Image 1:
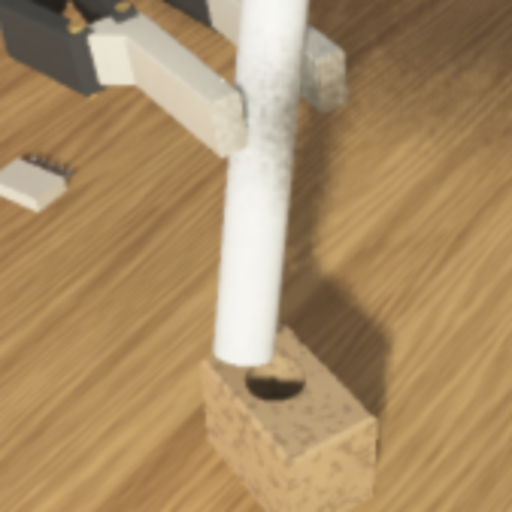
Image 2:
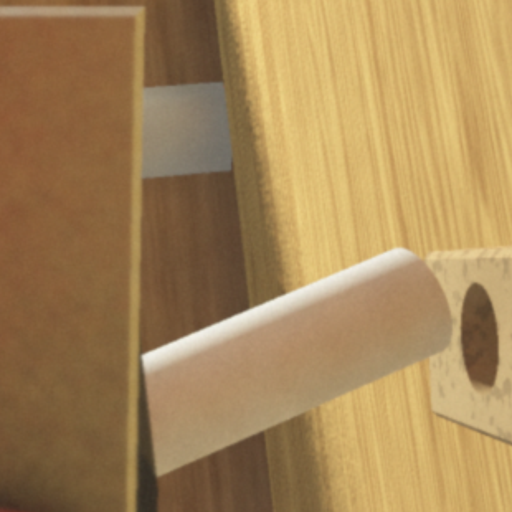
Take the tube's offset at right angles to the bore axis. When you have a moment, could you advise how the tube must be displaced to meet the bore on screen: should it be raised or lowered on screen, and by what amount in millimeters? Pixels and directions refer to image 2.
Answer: Lowered, 7 mm

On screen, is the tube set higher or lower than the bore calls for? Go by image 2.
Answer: higher

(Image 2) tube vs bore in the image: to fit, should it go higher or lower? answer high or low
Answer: low

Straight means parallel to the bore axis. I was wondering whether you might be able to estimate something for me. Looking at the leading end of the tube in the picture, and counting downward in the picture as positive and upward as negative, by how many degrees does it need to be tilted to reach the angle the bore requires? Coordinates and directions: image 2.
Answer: +18°

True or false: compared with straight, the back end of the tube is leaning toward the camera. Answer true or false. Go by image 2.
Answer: true

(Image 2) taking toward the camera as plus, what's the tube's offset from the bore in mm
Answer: +6 mm

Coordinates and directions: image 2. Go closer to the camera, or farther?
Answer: Farther.
